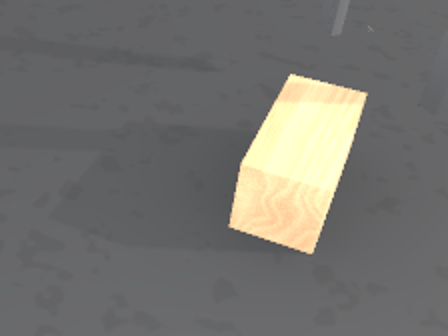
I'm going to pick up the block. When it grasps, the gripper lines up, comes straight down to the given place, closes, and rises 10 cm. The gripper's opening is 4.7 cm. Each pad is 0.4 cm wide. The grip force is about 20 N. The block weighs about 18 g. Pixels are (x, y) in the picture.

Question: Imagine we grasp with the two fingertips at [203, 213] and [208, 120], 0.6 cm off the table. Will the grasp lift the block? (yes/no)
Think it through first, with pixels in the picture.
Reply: Way in: clear.
Between the pads: nothing. They close 0.6 cm to the side of it.
Answer: no
